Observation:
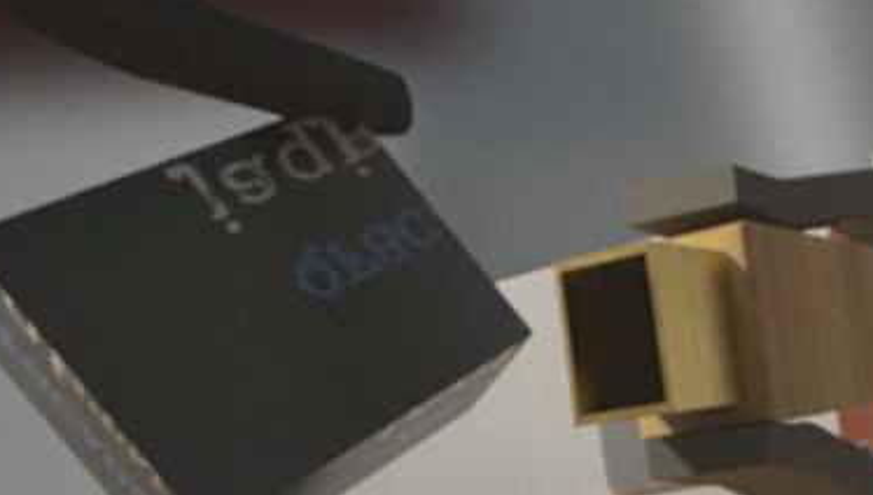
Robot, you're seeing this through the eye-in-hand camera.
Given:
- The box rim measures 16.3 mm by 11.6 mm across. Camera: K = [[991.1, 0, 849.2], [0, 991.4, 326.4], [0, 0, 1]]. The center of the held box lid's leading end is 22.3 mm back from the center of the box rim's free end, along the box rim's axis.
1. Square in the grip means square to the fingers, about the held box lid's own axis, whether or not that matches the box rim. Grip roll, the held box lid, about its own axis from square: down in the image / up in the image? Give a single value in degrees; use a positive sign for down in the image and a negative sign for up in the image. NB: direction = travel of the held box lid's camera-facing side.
-26
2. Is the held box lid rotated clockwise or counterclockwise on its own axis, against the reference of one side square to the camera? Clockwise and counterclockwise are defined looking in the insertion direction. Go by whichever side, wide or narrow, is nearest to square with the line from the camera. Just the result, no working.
counterclockwise
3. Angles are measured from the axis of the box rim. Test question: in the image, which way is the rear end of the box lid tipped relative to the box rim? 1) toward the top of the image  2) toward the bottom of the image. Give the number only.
2
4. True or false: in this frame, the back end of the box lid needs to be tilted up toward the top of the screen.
True
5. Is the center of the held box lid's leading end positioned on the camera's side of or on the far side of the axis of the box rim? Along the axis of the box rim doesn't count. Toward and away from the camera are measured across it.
far side
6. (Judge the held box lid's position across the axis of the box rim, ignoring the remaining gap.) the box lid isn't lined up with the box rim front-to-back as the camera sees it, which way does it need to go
forward, toward the camera
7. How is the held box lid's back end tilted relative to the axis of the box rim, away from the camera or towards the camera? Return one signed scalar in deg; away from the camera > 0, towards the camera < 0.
16
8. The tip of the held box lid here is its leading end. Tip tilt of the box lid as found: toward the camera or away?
As found, the tip is tilted 16° toward the camera.
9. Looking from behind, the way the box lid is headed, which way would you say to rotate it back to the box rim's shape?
Clockwise.
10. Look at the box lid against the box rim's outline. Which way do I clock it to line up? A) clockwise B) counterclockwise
A
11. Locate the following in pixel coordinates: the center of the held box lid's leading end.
(415, 265)
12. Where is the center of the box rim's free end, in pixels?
(612, 335)
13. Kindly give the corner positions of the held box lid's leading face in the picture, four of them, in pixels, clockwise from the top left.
(345, 95), (536, 332), (473, 407), (310, 207)
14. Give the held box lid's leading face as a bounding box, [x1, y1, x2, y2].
[310, 95, 536, 407]
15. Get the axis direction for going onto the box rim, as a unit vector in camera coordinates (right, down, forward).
[0.38, 0.00, 0.92]
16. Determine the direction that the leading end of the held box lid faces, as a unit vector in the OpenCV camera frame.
[0.56, -0.48, 0.67]
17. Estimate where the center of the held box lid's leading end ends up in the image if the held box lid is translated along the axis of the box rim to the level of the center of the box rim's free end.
(596, 278)
